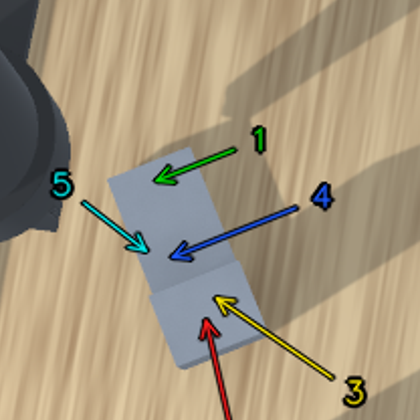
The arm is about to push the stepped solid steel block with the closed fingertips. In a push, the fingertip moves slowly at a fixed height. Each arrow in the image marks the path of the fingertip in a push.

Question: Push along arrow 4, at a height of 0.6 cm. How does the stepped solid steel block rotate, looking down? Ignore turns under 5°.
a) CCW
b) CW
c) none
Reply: a
